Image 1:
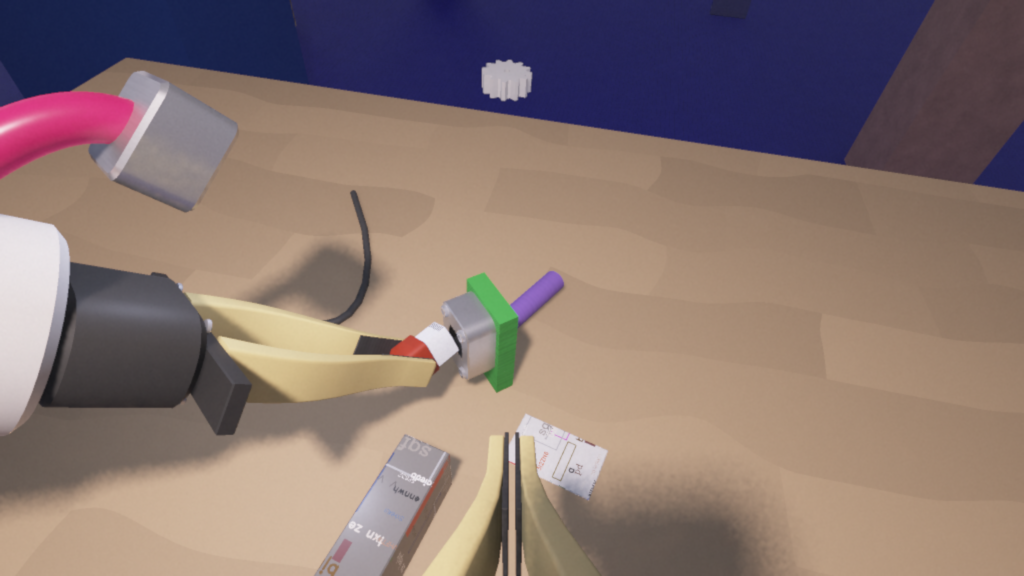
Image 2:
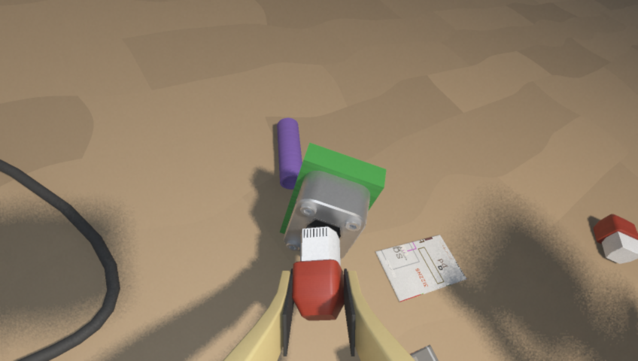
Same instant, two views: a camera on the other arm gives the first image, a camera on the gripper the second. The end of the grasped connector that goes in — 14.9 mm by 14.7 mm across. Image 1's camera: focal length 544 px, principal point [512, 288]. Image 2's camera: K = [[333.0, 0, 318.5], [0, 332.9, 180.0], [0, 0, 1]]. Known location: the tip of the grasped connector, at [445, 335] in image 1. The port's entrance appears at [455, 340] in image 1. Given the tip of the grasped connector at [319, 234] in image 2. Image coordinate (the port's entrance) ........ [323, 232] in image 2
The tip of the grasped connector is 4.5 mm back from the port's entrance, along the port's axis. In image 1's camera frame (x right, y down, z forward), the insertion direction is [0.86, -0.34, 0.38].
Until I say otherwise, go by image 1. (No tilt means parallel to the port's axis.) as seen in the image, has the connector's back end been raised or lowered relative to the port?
it's been lowered.
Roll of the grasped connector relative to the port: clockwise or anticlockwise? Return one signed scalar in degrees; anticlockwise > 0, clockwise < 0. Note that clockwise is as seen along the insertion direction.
26
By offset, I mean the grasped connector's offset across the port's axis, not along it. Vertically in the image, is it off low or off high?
High
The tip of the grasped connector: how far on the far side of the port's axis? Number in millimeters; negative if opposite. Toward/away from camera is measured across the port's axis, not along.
-3
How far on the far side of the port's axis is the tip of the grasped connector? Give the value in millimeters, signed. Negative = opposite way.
-3
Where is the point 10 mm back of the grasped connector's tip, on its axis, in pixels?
[430, 347]
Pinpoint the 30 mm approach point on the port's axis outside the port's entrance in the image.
[402, 362]
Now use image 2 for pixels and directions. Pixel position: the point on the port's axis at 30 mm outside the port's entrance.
[306, 299]
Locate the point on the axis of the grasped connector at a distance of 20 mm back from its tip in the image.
[319, 283]
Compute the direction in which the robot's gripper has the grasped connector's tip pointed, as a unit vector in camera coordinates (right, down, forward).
[0.00, -0.86, 0.52]
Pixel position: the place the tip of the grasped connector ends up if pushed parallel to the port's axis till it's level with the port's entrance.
[321, 225]
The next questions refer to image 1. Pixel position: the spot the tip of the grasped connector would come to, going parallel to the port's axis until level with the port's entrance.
[453, 331]
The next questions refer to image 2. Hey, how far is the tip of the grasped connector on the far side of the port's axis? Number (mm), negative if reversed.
-5
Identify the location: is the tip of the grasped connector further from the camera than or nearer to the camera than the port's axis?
nearer
